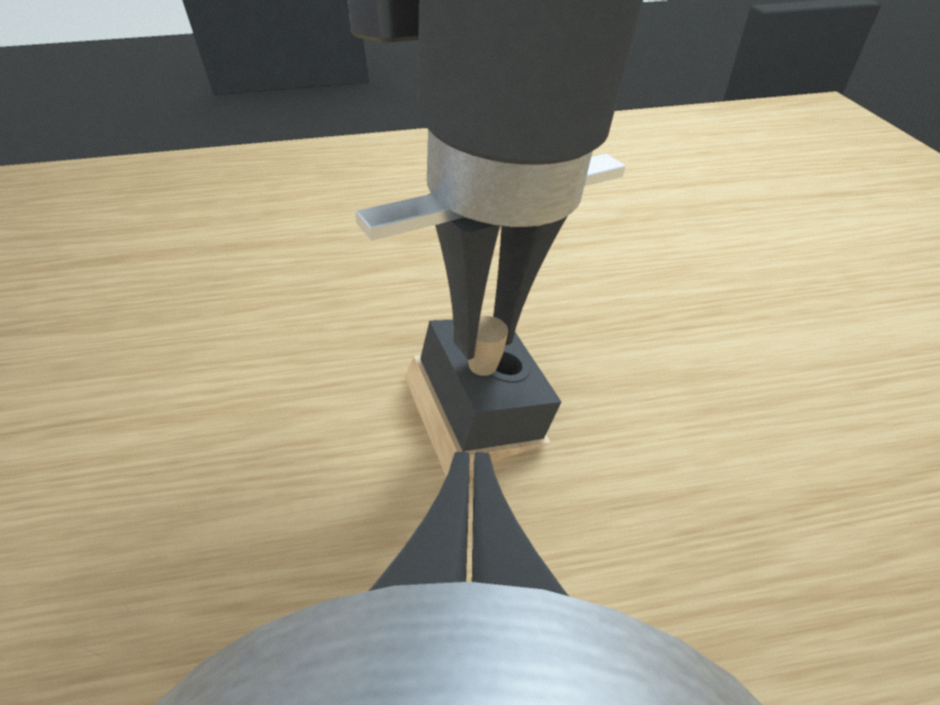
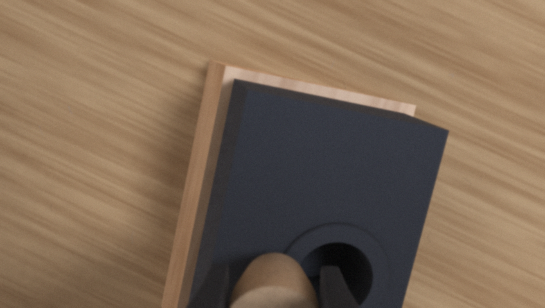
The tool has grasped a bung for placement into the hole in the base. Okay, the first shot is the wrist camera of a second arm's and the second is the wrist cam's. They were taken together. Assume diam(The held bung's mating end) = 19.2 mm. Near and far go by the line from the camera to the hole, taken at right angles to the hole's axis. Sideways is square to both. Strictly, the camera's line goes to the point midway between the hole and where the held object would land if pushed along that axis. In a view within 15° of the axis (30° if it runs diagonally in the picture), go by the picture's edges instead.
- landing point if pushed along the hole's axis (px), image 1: (482, 367)
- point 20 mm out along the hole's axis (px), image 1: (515, 334)
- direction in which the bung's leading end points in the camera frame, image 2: [0.01, -0.19, 0.98]
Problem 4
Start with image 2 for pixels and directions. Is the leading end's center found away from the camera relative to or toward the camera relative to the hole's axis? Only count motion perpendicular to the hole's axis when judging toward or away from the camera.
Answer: toward
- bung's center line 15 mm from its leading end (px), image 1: (485, 345)
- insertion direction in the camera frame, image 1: [-0.23, 0.75, 0.61]
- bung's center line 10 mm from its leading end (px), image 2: (273, 299)
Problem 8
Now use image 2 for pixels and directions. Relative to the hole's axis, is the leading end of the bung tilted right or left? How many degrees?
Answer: right, 8.6°
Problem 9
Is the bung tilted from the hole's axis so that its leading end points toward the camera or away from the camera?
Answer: away
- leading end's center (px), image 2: (274, 282)
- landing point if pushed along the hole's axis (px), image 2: (273, 279)
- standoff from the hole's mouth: 1.4 mm
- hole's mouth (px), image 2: (334, 280)
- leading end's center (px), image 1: (482, 365)
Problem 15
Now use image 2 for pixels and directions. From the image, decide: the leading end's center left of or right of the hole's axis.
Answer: left
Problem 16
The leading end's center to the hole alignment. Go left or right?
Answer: right
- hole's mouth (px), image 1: (505, 362)
